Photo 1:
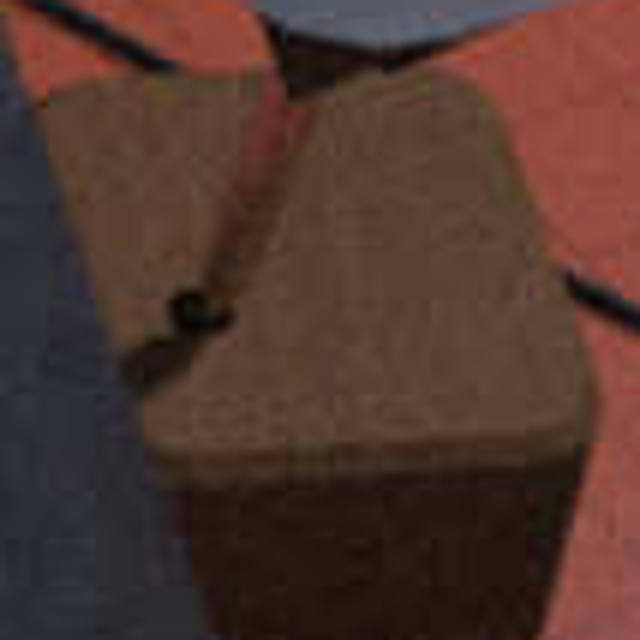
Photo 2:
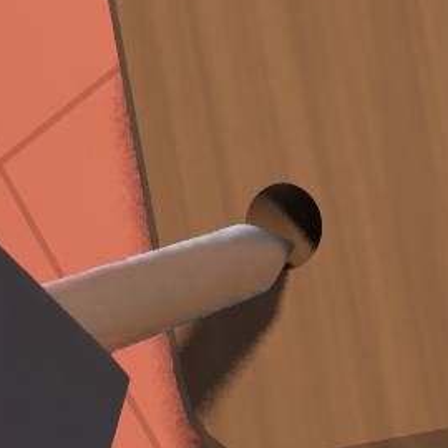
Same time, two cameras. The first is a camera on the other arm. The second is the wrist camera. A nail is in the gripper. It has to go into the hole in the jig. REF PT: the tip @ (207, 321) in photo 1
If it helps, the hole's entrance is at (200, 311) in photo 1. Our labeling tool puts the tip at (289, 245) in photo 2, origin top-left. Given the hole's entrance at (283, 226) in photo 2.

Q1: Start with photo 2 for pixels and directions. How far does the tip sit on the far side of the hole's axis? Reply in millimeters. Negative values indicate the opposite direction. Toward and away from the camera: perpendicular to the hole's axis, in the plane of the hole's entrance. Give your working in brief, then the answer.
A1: Photo 2: tip at (289, 245), hole at (283, 226)
Photo 1: tip at (207, 321), hole at (200, 311)
Let g be the gap along the axis, d the offset away from photo 2's camera, and s the offset downward in photo 2
s ≈ 1.3 mm
In photo 2 it looks -0.4 mm out along the axis: 0.51 g + 0.86 d - 0.01 s = -0.4
In photo 1 it looks -0.7 mm out along the axis: 0.7 g - 0.1 d - 0.71 s = -0.7
Solving: g = 0.2 mm, d = -0.6 mm
So: -0.6
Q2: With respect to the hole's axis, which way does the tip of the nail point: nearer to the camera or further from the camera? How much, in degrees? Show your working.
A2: If it were straight, the nail would be seen about 31° from end-on
It's seen about 25° from end-on
Its back end leans 31 - 25 = 6° nearer to the camera, so its tip points further from the camera
So: 6° further
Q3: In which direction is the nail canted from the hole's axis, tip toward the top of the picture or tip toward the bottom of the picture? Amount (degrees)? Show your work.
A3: Tip at (289, 245)
20 mm back along its center line: (153, 292)
If it were straight, that would be at (114, 253)
The difference has a component of 40.7 px toward the bottom of the picture
At about 16.82 px/mm, that's 40.7 / 16.82 = 2.4 mm
Its back end leans asin(2.4 / 20) = 7° that way, so its tip points toward the top of the picture
So: 7° up
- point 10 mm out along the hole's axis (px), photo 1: (212, 229)
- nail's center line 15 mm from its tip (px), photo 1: (248, 215)
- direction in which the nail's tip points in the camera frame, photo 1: [-0.14, 0.64, 0.76]
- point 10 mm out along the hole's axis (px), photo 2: (201, 229)
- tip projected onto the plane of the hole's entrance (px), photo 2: (291, 245)
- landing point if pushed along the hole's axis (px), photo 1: (207, 322)
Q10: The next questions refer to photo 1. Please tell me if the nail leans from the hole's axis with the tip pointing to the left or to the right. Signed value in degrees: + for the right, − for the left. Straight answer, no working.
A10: -8
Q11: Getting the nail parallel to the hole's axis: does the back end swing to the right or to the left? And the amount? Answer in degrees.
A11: 8° left
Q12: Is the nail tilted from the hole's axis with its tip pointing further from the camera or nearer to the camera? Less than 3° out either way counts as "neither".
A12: further
